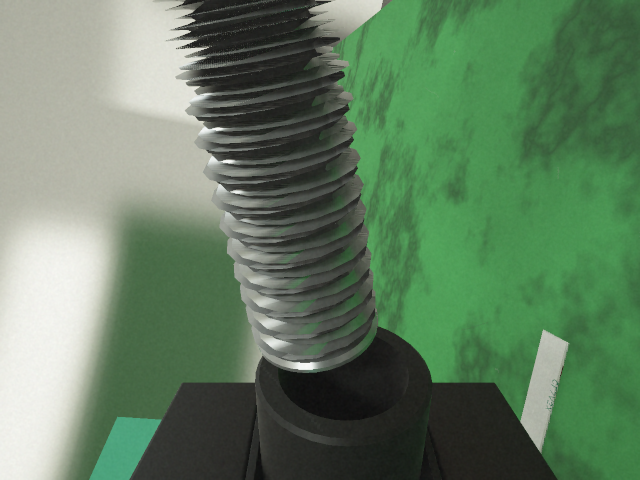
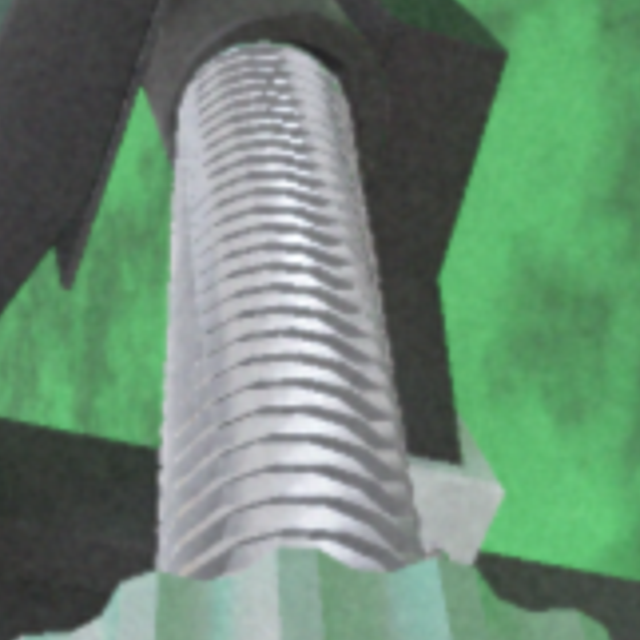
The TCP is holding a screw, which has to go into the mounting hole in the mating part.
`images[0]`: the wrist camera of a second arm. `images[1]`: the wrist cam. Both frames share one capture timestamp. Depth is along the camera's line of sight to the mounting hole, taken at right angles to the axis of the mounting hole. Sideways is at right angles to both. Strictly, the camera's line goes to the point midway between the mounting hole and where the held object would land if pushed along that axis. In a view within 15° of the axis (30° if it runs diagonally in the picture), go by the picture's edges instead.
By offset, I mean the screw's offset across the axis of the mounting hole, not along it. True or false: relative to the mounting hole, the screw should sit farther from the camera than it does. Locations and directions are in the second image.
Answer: True
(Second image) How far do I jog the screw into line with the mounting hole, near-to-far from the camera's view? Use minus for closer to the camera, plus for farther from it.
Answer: +2.6 mm
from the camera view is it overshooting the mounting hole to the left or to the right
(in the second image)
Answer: to the left
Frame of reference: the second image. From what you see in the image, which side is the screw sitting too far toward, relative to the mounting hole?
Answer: The left
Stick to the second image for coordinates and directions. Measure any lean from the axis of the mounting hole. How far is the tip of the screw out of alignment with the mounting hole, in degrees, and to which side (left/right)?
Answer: 9.1 degrees, right
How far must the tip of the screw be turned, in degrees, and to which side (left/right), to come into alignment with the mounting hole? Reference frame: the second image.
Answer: 9.1 degrees, left
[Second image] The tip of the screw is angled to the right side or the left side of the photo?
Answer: It is angled to the right side.
